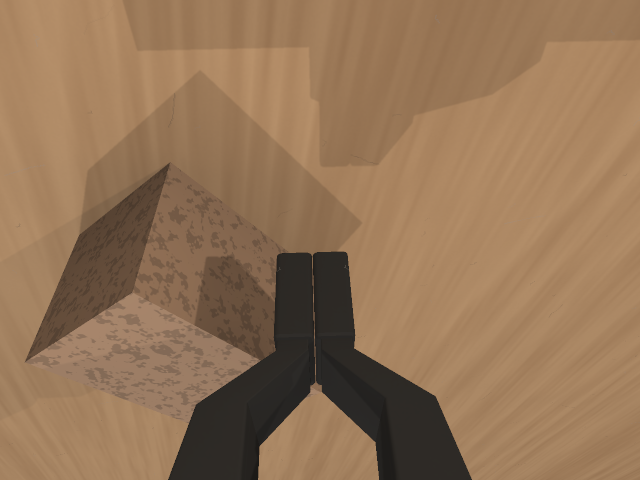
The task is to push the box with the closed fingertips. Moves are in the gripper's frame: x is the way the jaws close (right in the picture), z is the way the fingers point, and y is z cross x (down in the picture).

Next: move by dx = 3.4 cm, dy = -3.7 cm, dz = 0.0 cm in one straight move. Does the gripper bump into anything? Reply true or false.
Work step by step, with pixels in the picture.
Path of the gripper's tip: (313, 280) to (477, 164)
Height above the table: 3.6 cm to 3.6 cm
Nothing is in the way.
Answer: false

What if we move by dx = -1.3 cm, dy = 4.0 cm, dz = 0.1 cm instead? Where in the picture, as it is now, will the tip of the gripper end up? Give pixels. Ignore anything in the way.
(273, 357)

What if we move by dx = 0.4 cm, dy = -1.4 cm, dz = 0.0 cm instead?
(328, 244)

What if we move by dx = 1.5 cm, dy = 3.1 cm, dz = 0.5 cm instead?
(361, 326)

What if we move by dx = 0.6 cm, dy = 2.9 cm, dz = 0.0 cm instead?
(333, 338)

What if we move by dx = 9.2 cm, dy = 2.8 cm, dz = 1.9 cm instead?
(590, 279)

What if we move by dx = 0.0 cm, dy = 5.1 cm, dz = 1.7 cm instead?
(314, 329)

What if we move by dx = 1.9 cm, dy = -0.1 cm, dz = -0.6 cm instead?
(391, 294)
